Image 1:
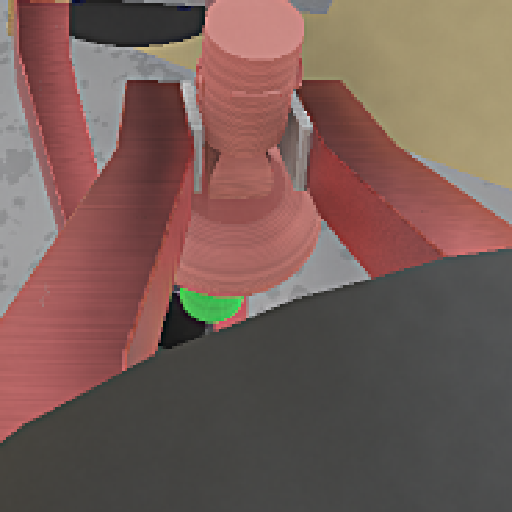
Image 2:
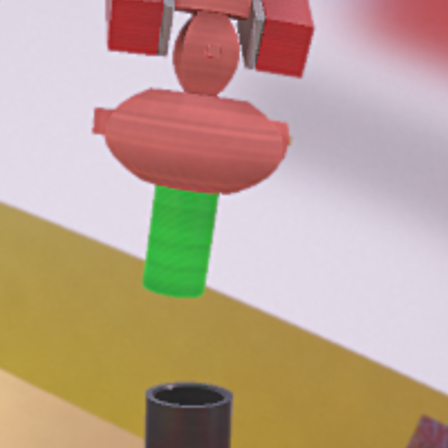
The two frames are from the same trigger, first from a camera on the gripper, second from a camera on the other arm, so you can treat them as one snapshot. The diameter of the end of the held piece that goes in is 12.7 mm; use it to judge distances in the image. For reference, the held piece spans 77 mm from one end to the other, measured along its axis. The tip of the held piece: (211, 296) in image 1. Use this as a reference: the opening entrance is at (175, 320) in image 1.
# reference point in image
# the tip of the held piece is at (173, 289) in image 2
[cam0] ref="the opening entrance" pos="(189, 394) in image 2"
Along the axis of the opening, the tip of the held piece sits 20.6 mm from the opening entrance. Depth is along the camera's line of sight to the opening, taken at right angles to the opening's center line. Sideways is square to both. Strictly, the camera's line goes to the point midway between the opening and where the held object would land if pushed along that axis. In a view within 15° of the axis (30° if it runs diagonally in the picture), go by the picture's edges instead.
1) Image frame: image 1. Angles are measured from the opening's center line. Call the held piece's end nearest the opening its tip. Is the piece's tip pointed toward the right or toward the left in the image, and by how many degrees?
Toward the right, 9°
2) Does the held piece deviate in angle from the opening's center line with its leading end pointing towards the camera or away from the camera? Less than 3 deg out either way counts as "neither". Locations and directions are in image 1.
neither
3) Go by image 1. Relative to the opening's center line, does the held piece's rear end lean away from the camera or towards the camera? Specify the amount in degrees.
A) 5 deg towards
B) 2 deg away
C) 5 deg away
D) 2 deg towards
B
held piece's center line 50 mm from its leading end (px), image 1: (237, 139)
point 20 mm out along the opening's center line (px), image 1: (193, 280)
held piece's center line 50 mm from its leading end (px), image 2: (206, 38)
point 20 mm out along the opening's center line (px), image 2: (191, 296)
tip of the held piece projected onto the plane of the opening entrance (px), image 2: (171, 388)
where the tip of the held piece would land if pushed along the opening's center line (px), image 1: (190, 337)
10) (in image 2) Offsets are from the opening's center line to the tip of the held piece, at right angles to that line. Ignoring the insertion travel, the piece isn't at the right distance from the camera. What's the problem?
It's too far from the camera.
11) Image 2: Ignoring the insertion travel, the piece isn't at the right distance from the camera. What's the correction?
Bring it closer to the camera.
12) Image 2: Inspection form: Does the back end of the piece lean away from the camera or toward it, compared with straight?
The back end leans 5° toward the camera.
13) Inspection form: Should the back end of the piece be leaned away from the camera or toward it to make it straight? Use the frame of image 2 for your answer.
The back end should be leaned 5° away from the camera.
